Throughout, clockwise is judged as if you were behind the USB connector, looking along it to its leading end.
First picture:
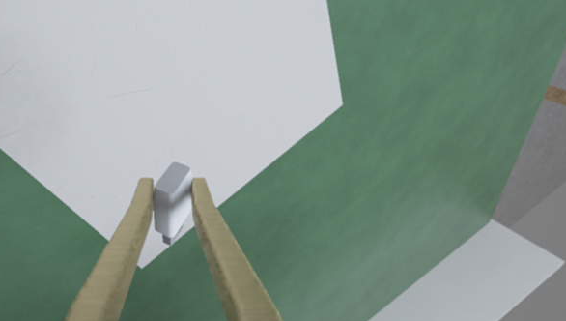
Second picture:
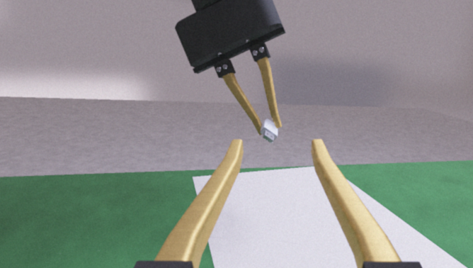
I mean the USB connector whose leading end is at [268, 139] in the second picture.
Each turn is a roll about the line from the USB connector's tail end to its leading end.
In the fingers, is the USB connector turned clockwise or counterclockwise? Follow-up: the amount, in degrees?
clockwise, 29 degrees

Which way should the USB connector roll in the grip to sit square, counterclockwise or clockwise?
counterclockwise
